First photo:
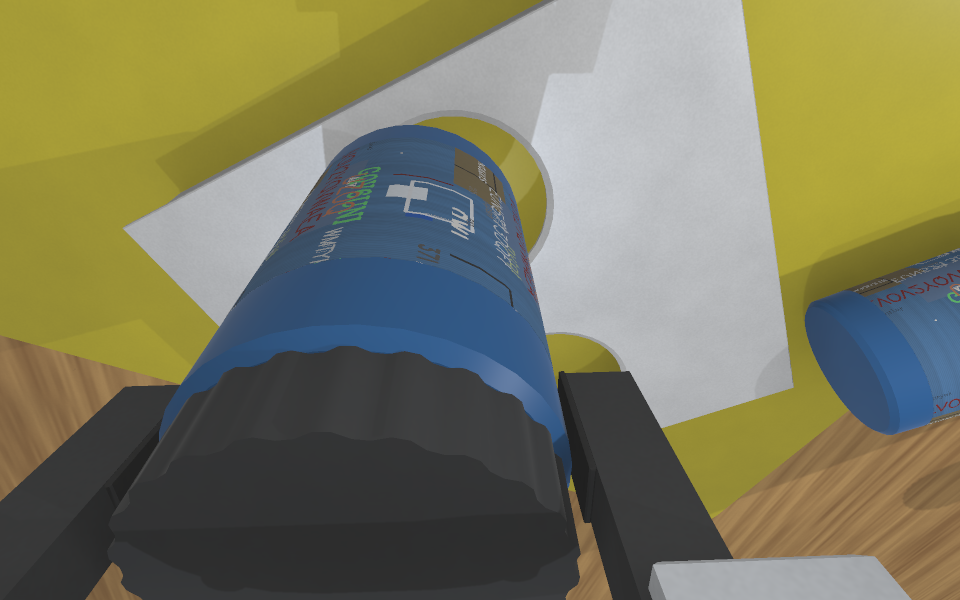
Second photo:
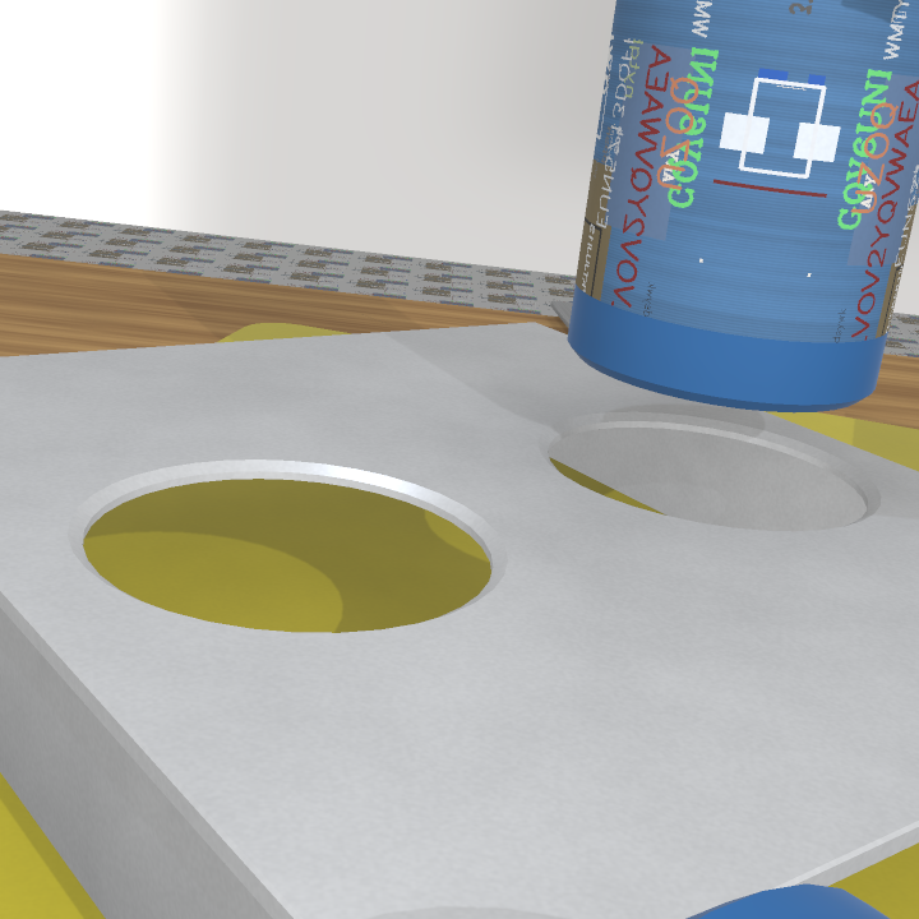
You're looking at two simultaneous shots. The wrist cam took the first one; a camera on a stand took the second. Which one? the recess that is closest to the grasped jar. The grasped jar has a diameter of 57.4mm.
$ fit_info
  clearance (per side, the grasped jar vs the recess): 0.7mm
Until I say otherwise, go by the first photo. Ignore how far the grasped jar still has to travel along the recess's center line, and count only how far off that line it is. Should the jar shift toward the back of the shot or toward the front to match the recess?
Toward the back
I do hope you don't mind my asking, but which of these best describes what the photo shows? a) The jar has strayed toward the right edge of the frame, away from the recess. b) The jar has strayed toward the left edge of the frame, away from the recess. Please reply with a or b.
b
